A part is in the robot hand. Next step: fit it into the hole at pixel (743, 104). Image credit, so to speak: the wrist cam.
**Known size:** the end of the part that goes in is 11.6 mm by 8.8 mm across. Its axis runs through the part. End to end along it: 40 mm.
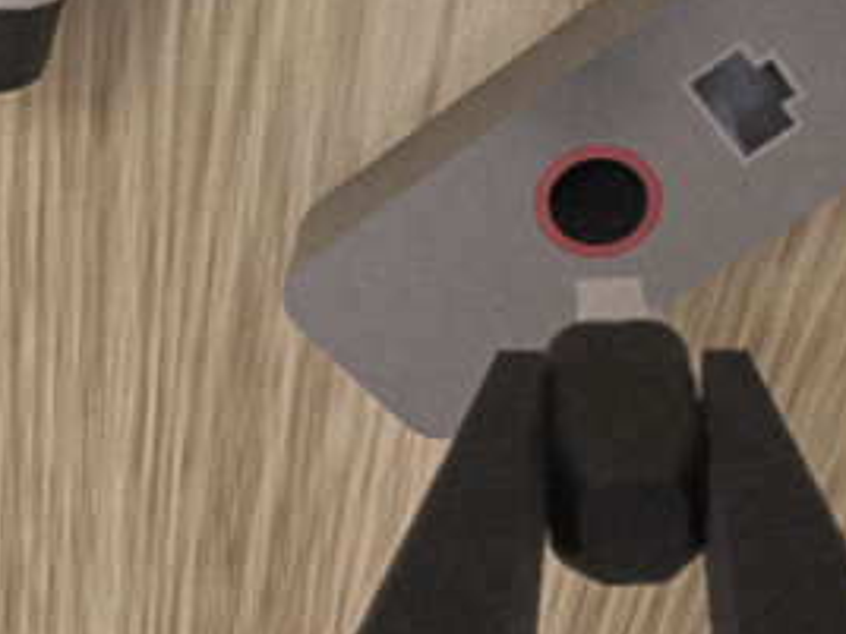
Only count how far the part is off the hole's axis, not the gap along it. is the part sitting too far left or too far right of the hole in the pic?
too far left

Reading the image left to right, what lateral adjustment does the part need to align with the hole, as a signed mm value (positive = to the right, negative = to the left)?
+20 mm

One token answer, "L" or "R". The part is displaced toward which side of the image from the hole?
L

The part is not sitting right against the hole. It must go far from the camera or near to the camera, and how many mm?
Near to the camera, by 8 mm.

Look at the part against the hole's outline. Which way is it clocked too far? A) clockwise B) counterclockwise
A

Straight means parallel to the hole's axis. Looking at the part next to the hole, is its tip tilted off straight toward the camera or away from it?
Its tip is tilted off away from the camera.
